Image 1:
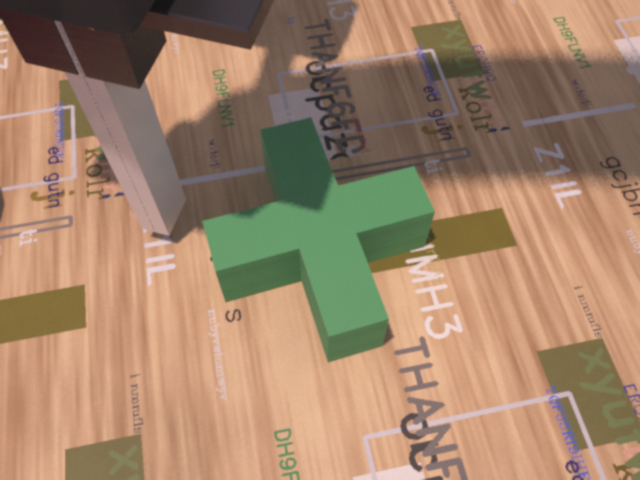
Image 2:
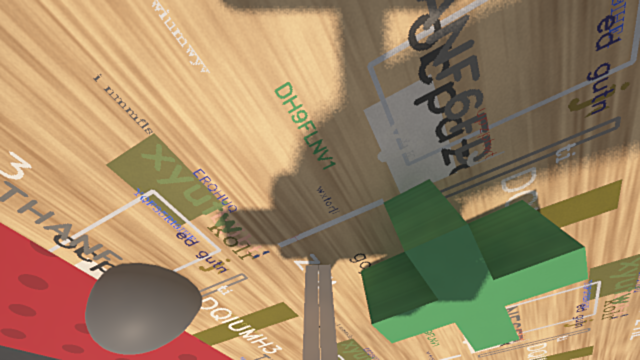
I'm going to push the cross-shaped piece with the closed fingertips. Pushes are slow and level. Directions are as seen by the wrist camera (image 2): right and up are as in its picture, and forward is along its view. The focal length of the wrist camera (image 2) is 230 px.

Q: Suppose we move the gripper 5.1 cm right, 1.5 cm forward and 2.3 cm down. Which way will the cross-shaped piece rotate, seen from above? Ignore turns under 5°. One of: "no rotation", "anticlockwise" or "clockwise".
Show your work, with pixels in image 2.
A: The push goes from (318, 275) to (411, 305).
In image 2, it goes mostly right.
The center of mass is at (454, 274). Projected to the push's height, it's at (448, 264).
The push's line passes below the center of mass.
Pushing right, below the center of mass, turns it counterclockwise.
Answer: anticlockwise

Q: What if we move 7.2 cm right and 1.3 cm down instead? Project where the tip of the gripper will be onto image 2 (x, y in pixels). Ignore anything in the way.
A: (469, 302)
